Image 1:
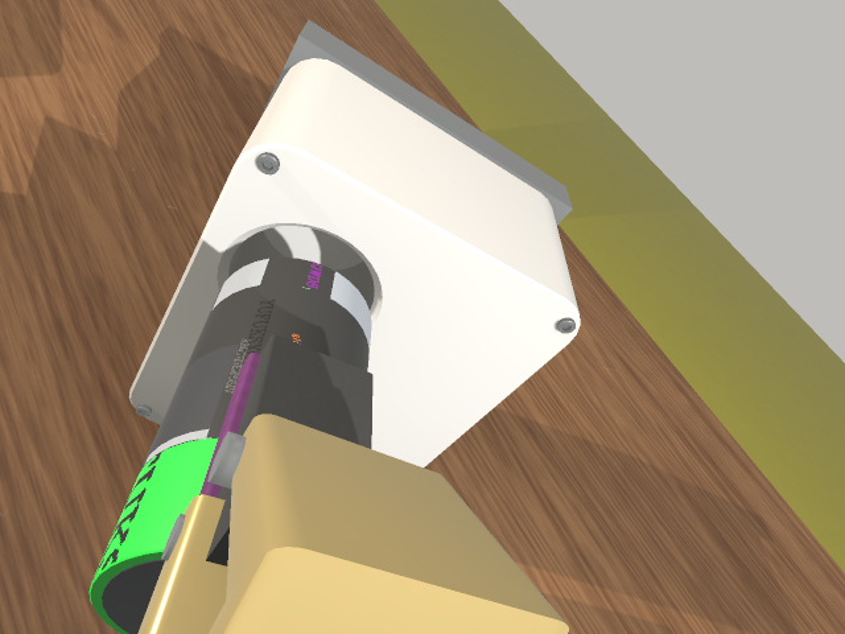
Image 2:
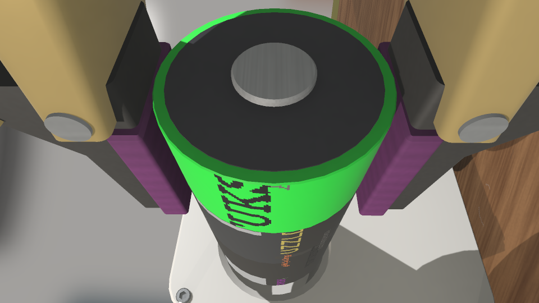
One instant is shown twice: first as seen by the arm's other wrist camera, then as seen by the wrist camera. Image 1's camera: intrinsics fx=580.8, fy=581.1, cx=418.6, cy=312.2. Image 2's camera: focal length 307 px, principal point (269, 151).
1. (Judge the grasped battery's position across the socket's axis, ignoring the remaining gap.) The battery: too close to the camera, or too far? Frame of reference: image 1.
Too close
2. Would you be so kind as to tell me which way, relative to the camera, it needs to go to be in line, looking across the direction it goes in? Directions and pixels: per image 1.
Away from the camera
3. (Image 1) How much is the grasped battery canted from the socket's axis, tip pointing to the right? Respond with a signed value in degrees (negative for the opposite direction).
-1.1
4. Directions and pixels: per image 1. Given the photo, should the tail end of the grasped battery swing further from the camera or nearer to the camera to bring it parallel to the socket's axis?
further
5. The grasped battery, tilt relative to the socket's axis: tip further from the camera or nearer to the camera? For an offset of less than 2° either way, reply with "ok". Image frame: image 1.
further
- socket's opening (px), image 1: (300, 292)
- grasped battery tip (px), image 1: (294, 320)
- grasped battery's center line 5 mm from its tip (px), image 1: (290, 336)
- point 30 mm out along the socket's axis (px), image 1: (271, 393)
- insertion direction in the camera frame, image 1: [0.03, -0.67, 0.75]
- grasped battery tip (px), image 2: (273, 227)
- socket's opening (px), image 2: (274, 238)
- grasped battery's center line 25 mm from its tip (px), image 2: (273, 191)
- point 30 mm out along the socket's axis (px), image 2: (282, 202)
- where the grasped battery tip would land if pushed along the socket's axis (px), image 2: (271, 237)
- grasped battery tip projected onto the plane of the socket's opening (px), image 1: (303, 289)
